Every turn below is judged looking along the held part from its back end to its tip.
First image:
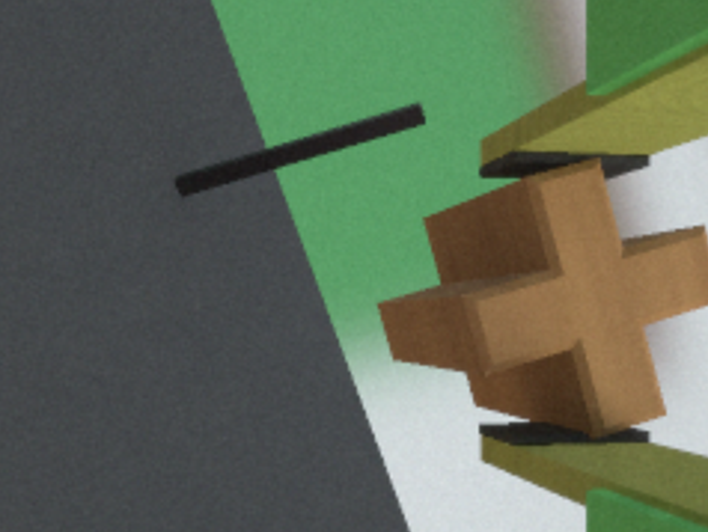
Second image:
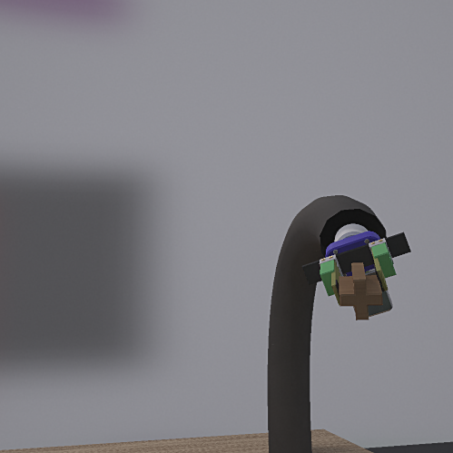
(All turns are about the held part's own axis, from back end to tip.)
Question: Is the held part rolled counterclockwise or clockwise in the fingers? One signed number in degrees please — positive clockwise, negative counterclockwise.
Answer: -16.0
